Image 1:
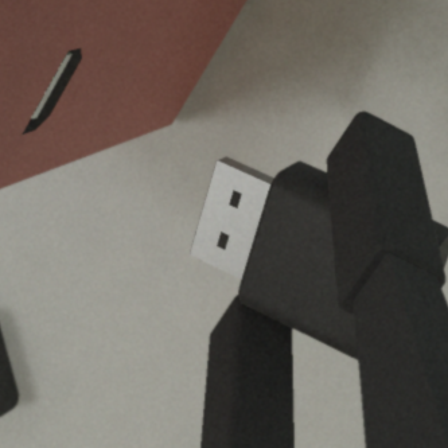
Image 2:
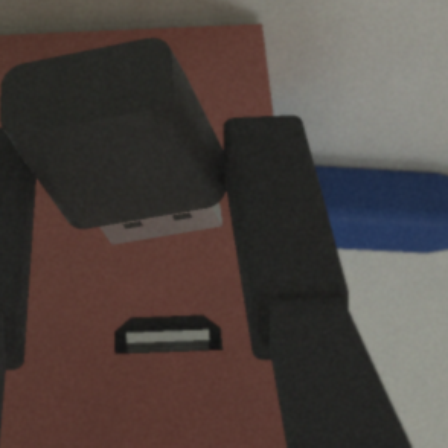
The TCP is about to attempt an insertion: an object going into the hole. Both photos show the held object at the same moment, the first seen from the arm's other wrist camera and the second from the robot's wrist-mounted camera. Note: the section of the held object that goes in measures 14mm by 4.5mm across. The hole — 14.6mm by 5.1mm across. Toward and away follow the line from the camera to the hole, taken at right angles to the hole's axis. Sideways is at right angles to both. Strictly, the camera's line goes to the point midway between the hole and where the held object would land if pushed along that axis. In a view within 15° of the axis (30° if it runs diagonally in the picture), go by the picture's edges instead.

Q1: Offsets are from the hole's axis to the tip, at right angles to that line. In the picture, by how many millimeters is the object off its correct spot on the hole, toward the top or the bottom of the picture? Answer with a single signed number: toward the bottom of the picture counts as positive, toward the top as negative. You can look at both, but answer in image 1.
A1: -2 mm
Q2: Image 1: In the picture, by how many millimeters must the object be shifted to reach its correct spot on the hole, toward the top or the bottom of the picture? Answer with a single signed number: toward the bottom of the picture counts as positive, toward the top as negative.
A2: +2 mm
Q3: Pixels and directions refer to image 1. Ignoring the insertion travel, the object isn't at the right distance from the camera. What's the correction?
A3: Bring it closer to the camera.
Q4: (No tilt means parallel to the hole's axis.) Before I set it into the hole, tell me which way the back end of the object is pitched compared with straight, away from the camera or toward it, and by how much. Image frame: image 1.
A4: Toward the camera by 7°
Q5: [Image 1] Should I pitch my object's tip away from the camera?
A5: No.
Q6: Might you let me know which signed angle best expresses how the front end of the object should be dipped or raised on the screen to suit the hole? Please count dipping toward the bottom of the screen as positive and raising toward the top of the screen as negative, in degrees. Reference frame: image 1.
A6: -14°
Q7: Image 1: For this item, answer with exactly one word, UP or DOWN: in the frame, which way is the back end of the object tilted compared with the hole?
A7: UP
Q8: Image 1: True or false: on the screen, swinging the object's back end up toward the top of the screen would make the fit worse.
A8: True
